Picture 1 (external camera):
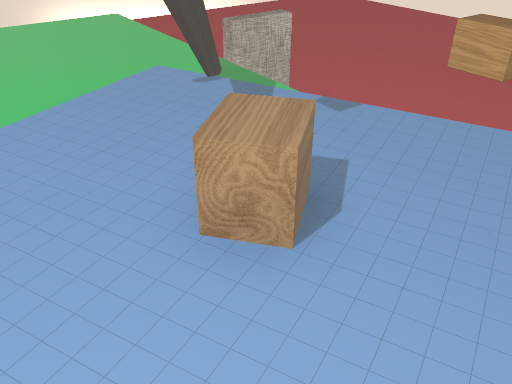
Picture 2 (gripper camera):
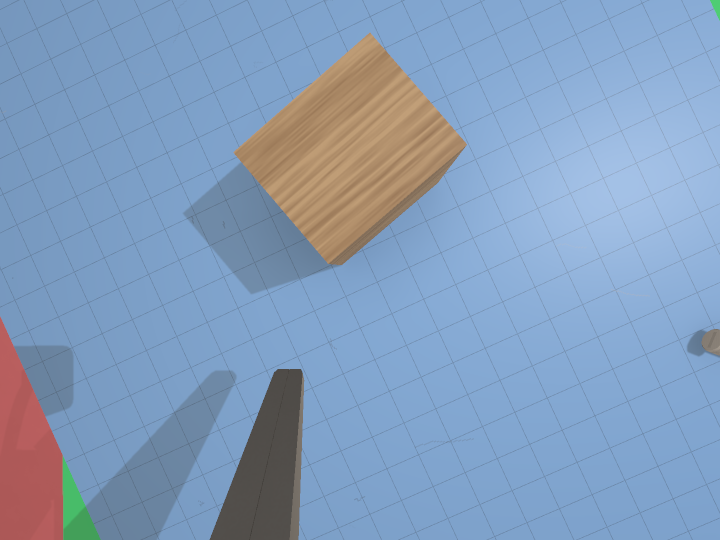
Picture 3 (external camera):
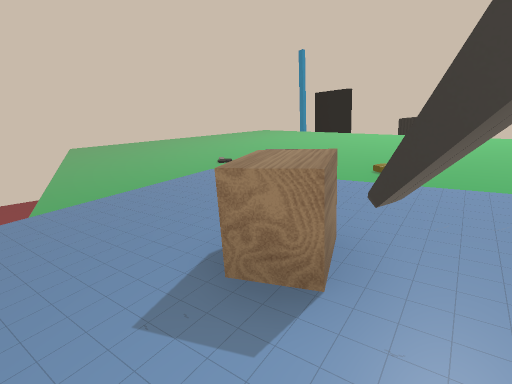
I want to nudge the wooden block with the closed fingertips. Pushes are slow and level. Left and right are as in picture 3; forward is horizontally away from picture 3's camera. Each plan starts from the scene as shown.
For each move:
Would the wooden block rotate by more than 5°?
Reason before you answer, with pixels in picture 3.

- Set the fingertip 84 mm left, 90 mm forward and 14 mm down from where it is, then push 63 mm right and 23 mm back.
Center of mass: (285, 208)
Path: (176, 187) to (285, 190)
Looking along the push, its line passes 10 mm right of the center of mass.
Pushing on the right turns it counterclockwise.
Answer: Yes.

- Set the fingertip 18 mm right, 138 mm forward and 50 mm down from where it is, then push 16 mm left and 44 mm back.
Center of mass: (285, 208)
Path: (327, 208) to (319, 231)
Looking along the push, its line passes 16 mm left of the center of mass.
Pushing on the left turns it clockwise.
Answer: Yes.

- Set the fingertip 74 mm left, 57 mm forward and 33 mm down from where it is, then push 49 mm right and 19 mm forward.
Center of mass: (285, 208)
Path: (183, 238) to (278, 219)
The line of the push goes through the center of mass.
The fingertip meets that side 41° from head-on, so it slides along it, and the force ends up right of the center of mass.
That turns it counterclockwise.
Answer: Yes.

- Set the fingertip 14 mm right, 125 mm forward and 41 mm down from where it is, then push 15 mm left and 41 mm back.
Center of mass: (285, 208)
Path: (326, 203) to (317, 225)
Looking along the push, its line passes 16 mm left of the center of mass.
Pushing on the left turns it clockwise.
Answer: Yes.

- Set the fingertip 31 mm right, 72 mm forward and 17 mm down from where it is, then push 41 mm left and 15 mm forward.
Center of mass: (285, 208)
Path: (380, 189) to (300, 186)
Looking along the push, its line passes 12 mm right of the center of mass.
Pushing on the right turns it counterclockwise.
Answer: Yes.
